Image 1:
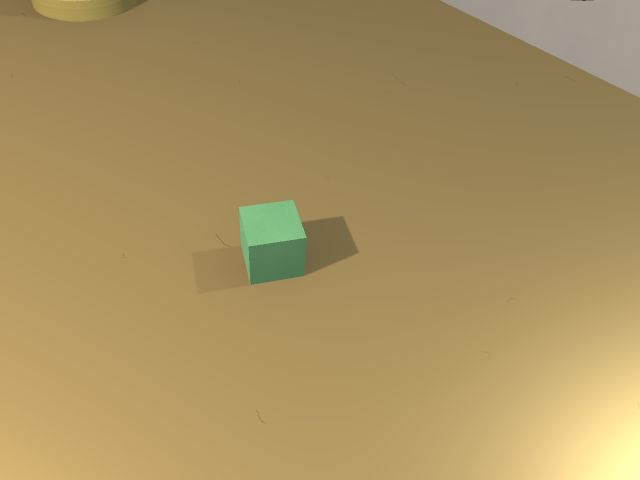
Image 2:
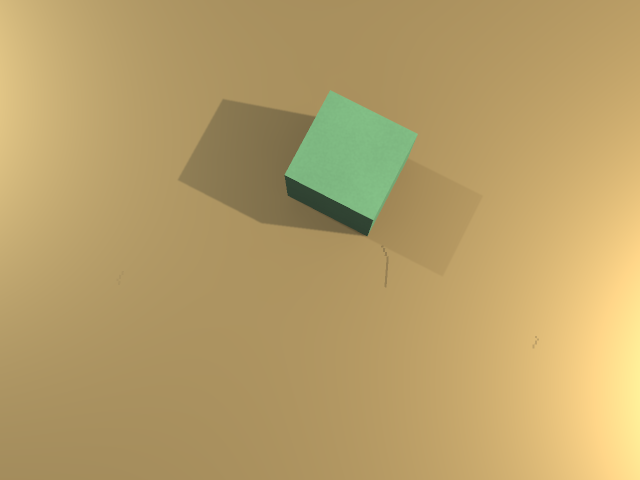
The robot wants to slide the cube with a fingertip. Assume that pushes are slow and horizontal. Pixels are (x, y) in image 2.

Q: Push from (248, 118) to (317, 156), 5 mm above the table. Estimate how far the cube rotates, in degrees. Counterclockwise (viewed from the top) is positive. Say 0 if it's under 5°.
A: 0

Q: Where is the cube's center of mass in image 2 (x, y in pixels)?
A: (349, 166)
